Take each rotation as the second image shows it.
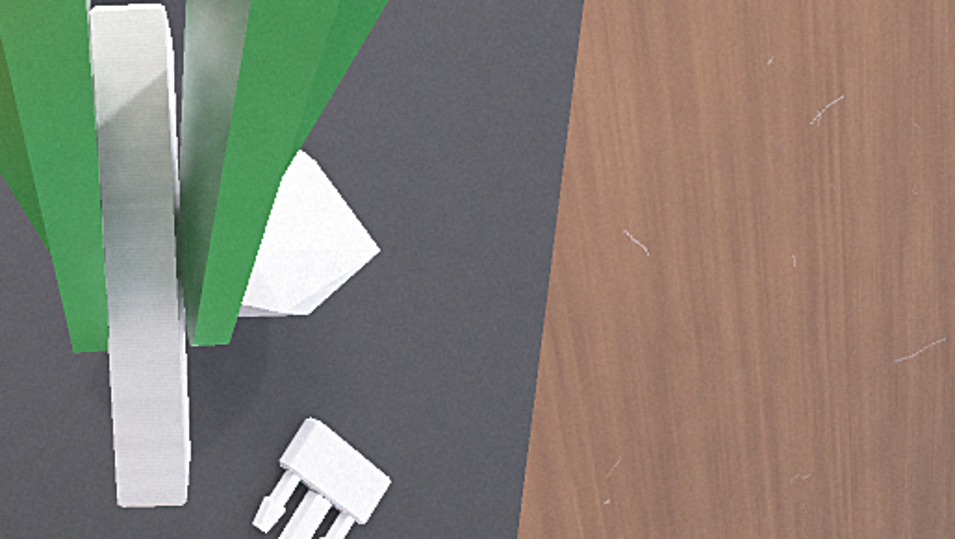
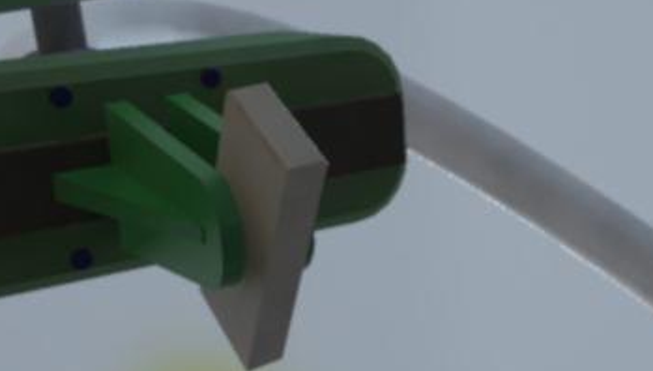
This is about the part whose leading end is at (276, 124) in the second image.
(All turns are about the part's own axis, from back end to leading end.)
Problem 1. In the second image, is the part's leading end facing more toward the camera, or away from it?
Toward
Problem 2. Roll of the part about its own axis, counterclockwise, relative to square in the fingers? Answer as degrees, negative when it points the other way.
+6
